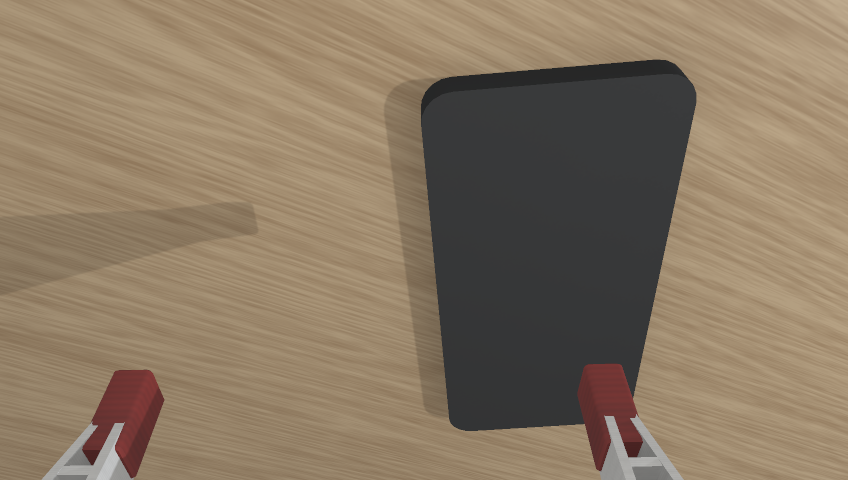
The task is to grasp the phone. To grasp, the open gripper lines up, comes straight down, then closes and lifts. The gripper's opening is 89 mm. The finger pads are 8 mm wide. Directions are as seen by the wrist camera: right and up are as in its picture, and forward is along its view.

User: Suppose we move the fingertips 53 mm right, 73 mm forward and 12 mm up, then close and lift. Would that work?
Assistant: No.
